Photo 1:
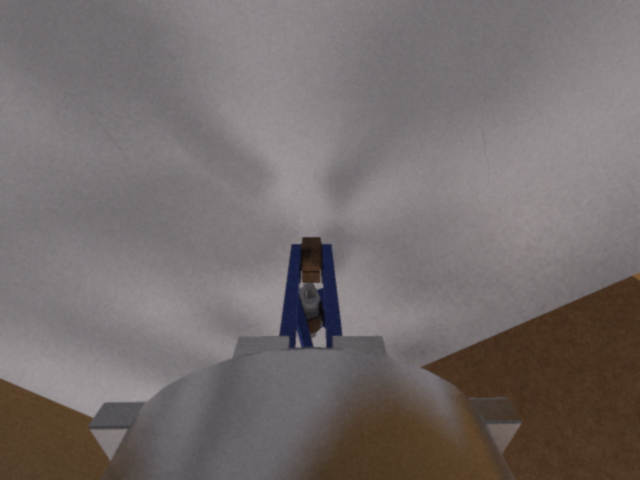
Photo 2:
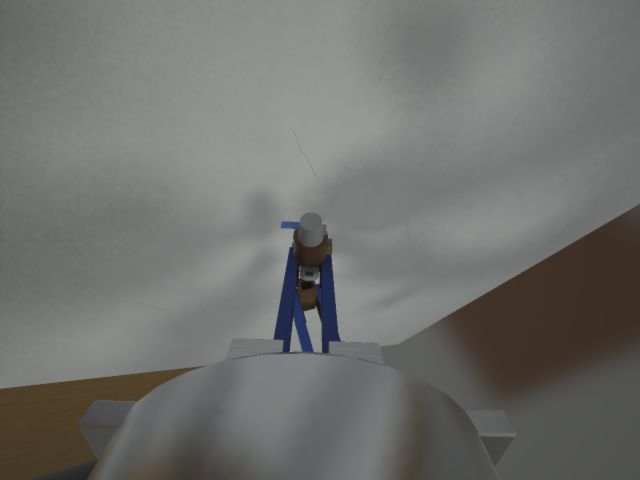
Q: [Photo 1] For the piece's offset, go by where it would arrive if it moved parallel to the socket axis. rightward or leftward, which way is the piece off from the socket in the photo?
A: leftward
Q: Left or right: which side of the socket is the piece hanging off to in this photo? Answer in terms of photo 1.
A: left
